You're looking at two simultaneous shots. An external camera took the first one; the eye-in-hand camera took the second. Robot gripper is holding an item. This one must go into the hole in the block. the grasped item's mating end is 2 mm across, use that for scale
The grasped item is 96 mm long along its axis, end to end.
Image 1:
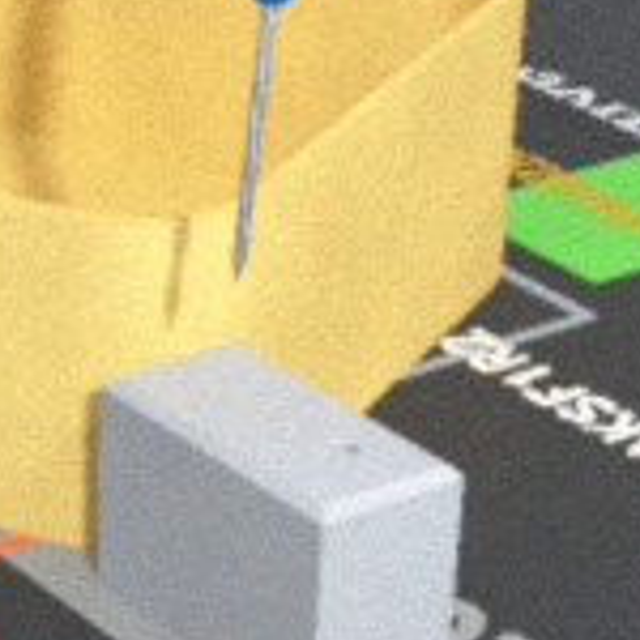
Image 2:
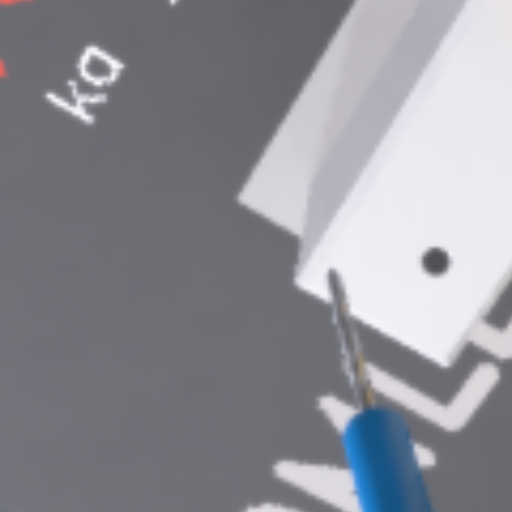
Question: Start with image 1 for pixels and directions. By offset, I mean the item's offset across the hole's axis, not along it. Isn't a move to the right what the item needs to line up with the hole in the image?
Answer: Yes

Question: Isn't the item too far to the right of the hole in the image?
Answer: No

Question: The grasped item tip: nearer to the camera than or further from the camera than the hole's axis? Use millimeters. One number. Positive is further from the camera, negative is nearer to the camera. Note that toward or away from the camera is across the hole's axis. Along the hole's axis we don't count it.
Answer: -7.7

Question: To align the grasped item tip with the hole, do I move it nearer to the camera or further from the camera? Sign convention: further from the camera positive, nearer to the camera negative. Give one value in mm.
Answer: 7.7

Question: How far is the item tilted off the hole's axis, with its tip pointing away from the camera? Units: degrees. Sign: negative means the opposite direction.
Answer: -9

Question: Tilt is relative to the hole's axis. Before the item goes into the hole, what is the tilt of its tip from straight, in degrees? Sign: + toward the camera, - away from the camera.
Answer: +9°

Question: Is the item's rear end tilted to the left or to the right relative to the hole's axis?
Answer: Right

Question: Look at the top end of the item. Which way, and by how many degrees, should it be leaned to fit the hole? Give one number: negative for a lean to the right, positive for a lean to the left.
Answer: +5°
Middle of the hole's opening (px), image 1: [343, 447]
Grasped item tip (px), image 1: [236, 282]
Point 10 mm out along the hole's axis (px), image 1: [347, 381]
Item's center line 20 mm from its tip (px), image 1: [255, 128]
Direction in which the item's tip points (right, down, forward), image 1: [-0.10, 0.87, 0.48]
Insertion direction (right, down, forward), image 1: [-0.01, 0.79, 0.62]
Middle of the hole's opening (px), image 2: [436, 262]
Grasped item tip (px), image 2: [330, 268]
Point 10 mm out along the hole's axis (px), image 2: [435, 296]
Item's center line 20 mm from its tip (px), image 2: [353, 352]
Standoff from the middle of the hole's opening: 27.0 mm
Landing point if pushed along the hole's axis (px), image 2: [341, 174]
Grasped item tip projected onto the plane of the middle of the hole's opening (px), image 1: [229, 469]
